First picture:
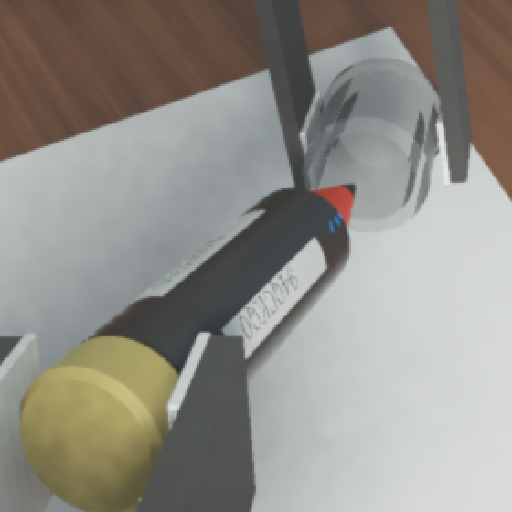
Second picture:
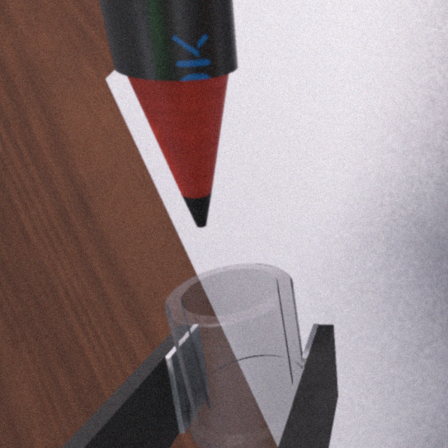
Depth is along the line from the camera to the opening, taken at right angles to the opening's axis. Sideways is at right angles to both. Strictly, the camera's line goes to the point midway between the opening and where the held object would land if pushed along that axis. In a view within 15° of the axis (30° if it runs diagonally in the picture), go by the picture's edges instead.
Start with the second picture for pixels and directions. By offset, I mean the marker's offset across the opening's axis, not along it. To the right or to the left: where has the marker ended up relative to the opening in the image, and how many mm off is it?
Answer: To the left, 2.9 mm

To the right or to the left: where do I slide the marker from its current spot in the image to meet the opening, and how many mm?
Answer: To the right, 2.9 mm

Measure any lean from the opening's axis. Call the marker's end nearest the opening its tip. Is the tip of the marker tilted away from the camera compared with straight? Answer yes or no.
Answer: yes

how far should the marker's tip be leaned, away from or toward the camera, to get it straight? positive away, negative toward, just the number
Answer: -12.1°

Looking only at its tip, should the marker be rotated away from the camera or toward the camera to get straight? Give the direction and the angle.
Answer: Toward the camera, 12.1°

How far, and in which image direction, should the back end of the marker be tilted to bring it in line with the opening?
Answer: 3.3° to the left

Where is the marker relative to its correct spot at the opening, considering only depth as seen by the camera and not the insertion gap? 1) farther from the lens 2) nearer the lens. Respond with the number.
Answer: 2
